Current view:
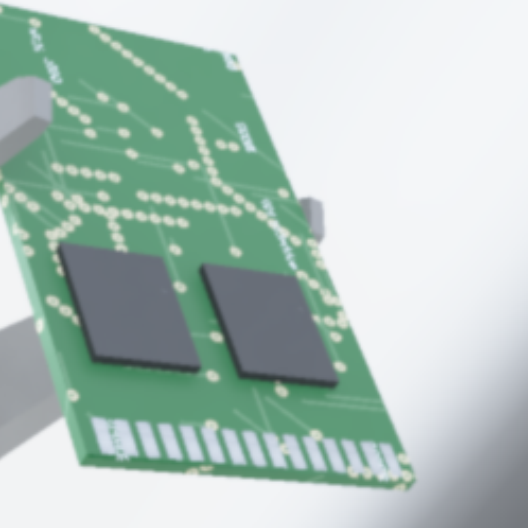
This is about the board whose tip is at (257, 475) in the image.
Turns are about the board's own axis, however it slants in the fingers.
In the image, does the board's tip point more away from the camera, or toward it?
toward
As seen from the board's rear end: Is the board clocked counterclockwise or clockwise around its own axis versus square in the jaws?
clockwise
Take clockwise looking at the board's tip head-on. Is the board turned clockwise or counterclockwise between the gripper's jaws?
counterclockwise
